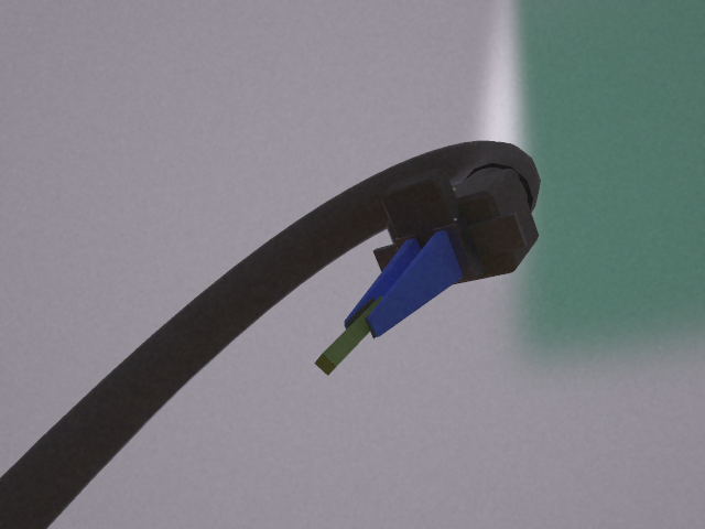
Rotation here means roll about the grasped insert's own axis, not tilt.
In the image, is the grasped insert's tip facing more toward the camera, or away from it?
toward
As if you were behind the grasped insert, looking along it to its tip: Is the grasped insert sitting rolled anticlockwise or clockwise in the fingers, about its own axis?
clockwise
